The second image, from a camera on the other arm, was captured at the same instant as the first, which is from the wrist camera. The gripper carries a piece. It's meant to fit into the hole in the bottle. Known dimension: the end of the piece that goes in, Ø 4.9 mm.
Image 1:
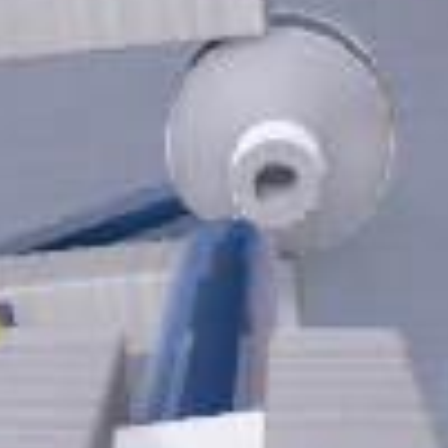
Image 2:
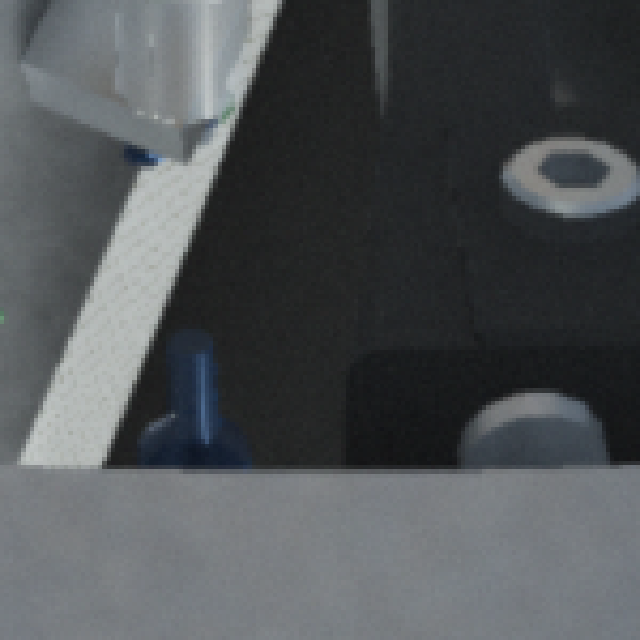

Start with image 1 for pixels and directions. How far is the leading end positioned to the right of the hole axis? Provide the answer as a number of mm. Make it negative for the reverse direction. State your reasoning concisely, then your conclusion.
Leading end at [232, 235], hole at [276, 184]
Gap along the axis ≈ 24.8 mm
Pushed straight in, it lands at [240, 183]
Its miss has a component of 35.8 px to the left
Scale that way ≈ 8.4 px/mm
Offset = 35.8 / 8.4 = 4.3 mm
So: -4.3

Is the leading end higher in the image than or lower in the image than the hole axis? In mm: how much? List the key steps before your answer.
Leading end at [232, 235], hole at [276, 184]
Gap along the axis ≈ 24.8 mm
Pushed straight in, it lands at [240, 183]
Its miss has a component of 0.5 px toward the top of the picture
Scale that way ≈ 8.19 px/mm
Offset = 0.5 / 8.19 = 0.1 mm
So: Higher, 0.1 mm
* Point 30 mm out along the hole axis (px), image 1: [271, 249]
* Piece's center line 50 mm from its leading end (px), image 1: [209, 385]
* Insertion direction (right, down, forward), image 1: [0.02, -0.27, 0.96]
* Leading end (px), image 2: [191, 341]
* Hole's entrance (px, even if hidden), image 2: [181, 90]
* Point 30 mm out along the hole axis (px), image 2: [188, 355]
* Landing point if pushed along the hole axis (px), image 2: [185, 116]

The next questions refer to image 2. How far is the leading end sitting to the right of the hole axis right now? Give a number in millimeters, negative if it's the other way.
0.3
